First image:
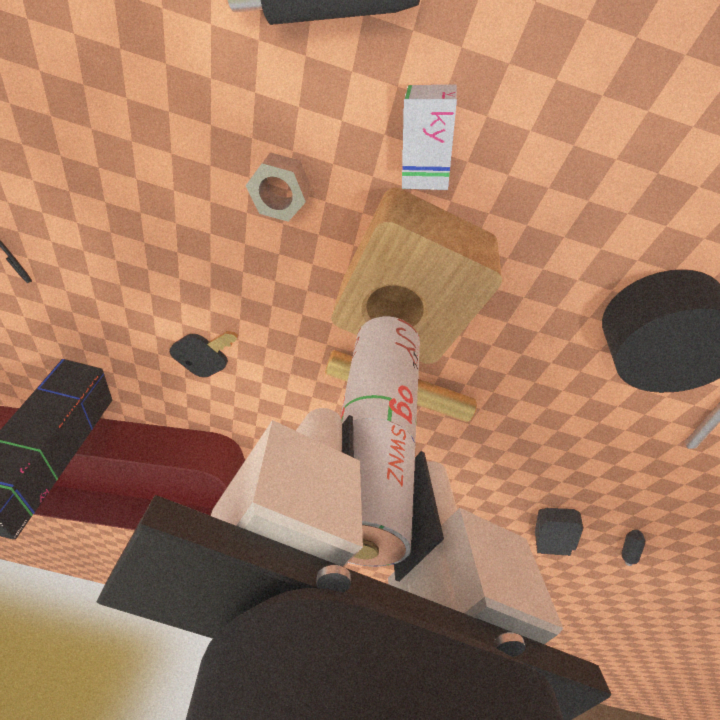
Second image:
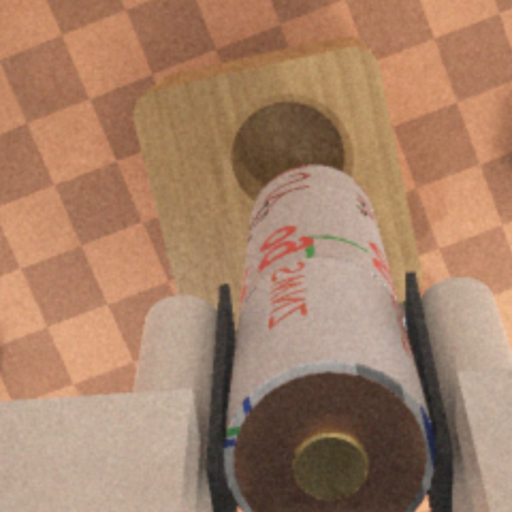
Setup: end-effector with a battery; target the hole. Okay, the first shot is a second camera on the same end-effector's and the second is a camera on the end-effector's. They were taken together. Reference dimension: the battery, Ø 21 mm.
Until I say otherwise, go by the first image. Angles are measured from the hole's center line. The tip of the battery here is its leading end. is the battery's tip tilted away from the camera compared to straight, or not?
yes

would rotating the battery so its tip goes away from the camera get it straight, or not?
no

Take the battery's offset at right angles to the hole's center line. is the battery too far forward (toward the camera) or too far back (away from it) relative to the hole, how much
too far forward, 7.3 mm

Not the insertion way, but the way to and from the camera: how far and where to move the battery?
7.3 mm farther from the camera

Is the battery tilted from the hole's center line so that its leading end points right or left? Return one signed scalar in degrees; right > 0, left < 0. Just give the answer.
-1
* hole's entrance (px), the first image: (394, 311)
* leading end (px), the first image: (388, 341)
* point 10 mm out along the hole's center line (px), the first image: (391, 329)
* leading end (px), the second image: (312, 224)
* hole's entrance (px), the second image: (287, 159)
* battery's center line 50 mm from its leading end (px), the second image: (322, 364)
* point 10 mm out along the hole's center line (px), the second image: (287, 170)
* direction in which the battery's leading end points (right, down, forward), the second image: [-0.01, -0.23, 0.97]
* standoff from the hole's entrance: 24.6 mm
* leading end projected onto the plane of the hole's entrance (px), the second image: (310, 189)
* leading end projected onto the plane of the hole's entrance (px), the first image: (395, 296)

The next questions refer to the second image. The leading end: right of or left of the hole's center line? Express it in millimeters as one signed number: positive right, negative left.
4.3

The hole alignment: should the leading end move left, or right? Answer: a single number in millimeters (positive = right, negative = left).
-4.3
